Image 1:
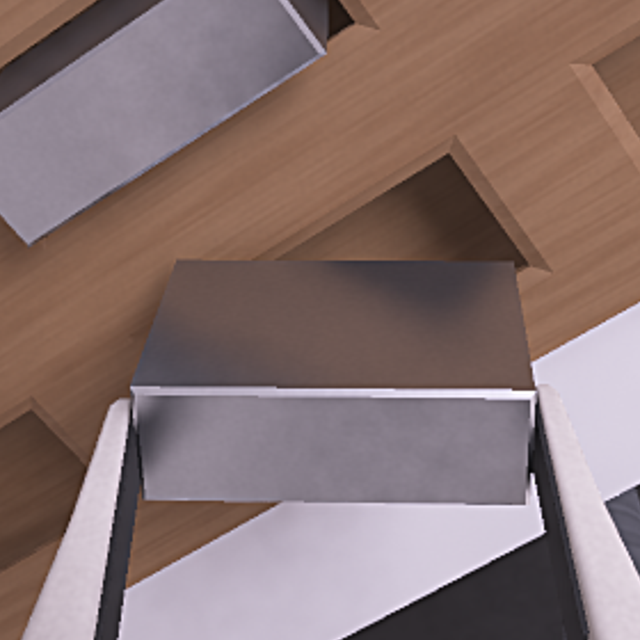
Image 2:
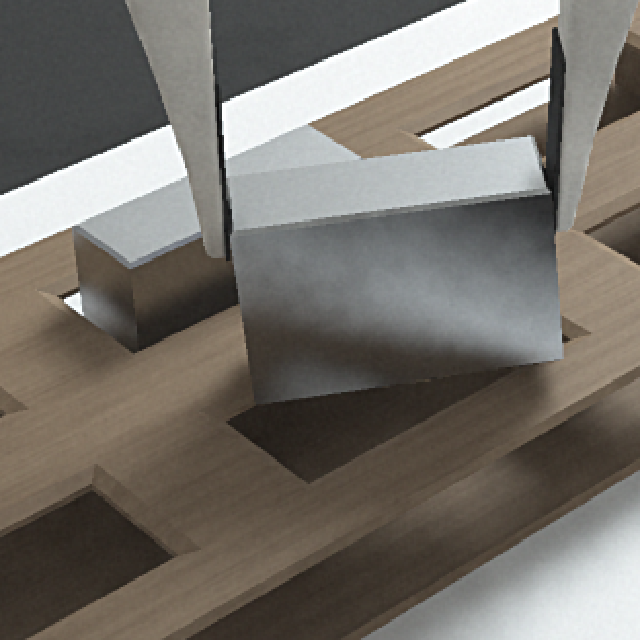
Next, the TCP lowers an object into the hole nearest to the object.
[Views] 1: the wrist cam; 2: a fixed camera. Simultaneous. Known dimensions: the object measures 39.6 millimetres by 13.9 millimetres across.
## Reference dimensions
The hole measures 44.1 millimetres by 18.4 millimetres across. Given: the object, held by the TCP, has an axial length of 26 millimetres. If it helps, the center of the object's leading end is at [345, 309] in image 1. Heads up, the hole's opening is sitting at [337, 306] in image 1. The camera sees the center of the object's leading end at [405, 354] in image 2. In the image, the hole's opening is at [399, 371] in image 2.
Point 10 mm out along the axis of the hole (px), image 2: [396, 308]
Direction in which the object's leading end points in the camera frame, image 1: [0.04, -0.38, 0.92]
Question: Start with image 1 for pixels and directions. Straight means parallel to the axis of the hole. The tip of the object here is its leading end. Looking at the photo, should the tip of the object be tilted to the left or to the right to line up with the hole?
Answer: To the left.
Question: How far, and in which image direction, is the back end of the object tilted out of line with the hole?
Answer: 3° to the left
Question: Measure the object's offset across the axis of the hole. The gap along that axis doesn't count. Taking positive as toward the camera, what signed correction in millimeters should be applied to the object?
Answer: -0.9 mm
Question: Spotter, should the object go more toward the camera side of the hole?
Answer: No
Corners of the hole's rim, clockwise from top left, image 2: [219, 411], [481, 277], [571, 333], [307, 478]
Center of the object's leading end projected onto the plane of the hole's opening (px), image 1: [345, 299]
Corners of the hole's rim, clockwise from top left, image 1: [148, 341], [449, 156], [531, 270], [237, 440]
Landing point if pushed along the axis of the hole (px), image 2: [406, 367]
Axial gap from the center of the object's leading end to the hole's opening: 2.1 mm
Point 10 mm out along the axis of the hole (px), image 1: [337, 353]
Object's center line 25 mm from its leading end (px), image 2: [387, 192]
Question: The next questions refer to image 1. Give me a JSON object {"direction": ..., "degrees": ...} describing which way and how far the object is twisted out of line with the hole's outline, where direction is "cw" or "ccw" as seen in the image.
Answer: {"direction": "cw", "degrees": 33}
